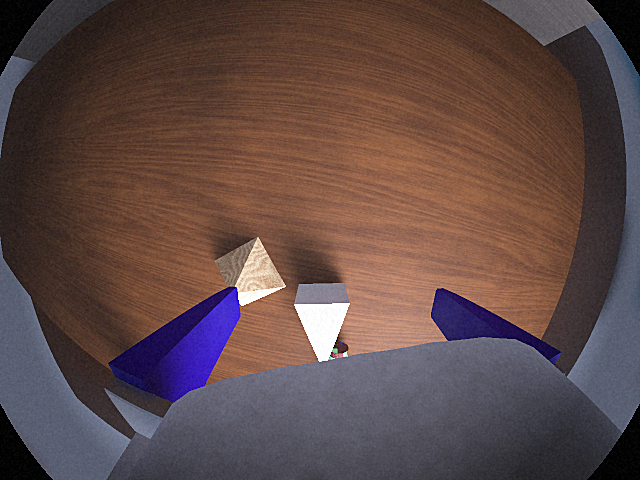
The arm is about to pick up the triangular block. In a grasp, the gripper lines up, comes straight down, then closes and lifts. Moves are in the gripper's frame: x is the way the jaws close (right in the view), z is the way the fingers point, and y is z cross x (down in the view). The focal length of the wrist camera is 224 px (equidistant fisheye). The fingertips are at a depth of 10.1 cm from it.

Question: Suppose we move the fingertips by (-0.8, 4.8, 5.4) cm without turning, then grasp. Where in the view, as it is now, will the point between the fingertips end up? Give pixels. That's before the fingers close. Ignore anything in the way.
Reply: (320, 326)

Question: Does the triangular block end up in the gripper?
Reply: Yes.
